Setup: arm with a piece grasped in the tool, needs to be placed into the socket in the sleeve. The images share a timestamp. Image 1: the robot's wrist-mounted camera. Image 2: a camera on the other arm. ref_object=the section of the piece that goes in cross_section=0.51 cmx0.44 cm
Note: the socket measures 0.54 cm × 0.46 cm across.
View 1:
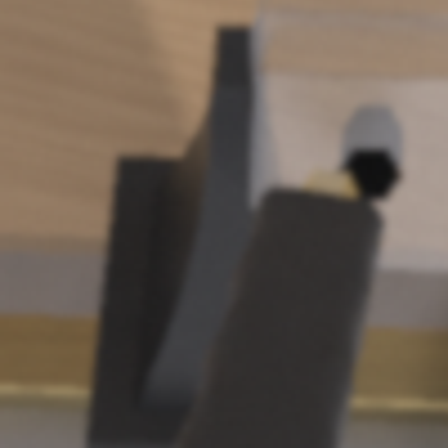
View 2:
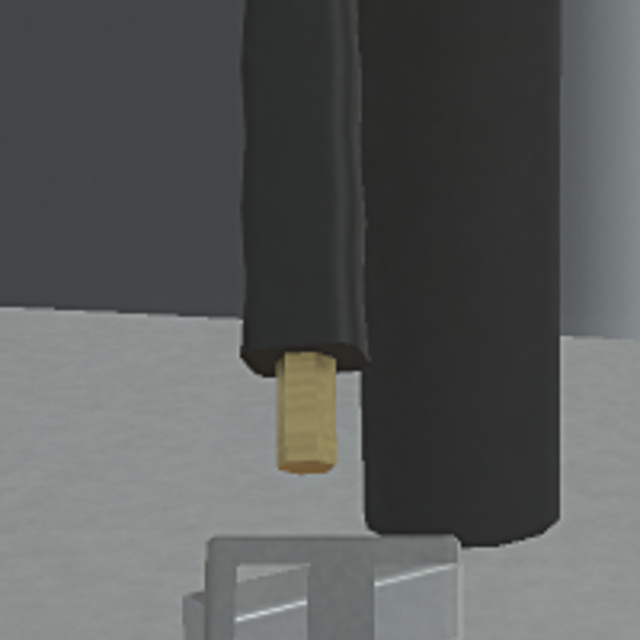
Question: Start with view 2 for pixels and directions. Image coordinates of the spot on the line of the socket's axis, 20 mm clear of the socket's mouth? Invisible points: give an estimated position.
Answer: (346, 312)
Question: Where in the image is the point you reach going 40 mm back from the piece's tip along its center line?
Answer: (301, 33)
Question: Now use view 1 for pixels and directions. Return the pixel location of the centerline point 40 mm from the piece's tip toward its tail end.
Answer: (267, 426)
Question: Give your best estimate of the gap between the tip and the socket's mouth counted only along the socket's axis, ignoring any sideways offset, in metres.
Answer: 0.0071 m
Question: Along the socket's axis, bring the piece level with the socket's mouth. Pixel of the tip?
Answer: (333, 157)
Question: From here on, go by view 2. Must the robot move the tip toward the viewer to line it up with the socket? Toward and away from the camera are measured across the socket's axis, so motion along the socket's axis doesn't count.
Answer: Yes
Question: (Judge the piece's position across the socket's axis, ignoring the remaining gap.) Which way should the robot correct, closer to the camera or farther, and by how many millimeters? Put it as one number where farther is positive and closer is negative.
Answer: -1.8 mm
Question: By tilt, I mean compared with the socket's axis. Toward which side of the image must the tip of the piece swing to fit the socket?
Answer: Left
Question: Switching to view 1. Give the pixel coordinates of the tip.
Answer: (328, 194)
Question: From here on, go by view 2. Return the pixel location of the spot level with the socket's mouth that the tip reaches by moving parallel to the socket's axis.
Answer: (305, 553)
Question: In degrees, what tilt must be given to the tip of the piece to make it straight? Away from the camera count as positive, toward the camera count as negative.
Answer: +4°
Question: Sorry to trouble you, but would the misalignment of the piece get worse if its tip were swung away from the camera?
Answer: No
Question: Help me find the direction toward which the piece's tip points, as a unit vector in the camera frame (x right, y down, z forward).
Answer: [0.04, 0.96, -0.28]
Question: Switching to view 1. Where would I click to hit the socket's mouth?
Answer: (369, 174)
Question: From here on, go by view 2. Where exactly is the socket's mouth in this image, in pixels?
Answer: (341, 551)
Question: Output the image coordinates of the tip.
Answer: (307, 467)
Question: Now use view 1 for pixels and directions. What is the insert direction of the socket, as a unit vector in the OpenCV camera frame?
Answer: [0.03, -0.43, 0.90]
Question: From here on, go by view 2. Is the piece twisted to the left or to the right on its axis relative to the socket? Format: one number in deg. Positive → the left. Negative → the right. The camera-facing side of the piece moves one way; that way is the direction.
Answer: 7
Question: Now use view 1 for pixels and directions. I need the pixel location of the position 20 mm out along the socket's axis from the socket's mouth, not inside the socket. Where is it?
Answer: (359, 286)
